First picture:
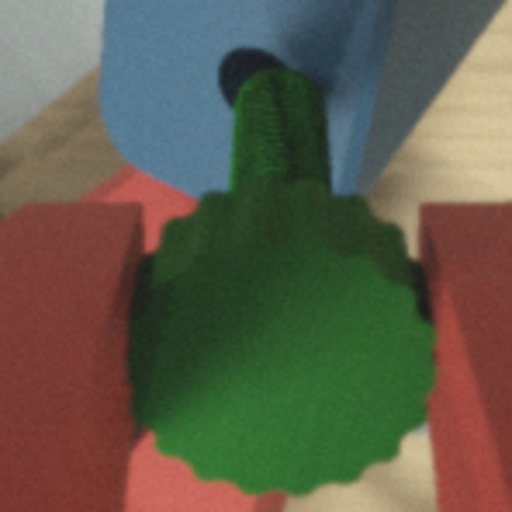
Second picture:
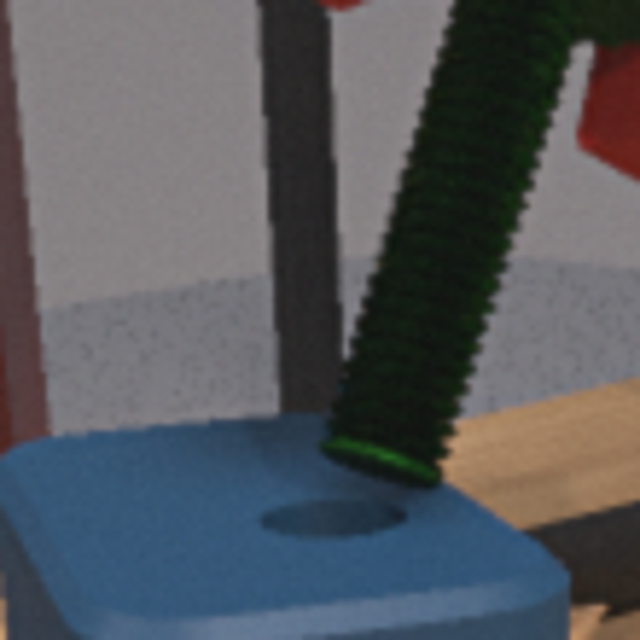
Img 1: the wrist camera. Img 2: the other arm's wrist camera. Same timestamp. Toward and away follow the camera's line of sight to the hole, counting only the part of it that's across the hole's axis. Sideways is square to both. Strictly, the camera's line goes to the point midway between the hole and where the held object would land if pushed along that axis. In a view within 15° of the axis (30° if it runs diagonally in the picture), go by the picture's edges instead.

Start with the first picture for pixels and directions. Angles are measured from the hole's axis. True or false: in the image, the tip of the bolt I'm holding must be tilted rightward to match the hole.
True

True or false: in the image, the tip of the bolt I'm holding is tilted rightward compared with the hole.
False

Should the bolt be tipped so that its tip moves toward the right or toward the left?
Its tip should move toward the right.

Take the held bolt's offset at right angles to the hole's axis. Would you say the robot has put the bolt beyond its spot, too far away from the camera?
No

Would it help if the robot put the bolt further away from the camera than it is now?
Yes

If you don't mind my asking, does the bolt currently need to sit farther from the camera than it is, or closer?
farther

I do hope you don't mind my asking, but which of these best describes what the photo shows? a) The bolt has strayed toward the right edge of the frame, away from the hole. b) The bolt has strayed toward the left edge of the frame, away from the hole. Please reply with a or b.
a

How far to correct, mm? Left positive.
2.4 mm

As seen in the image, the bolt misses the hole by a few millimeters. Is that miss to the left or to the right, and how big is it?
To the right, 2.4 mm

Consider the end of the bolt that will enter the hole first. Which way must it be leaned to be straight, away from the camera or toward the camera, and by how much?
Toward the camera, 26°
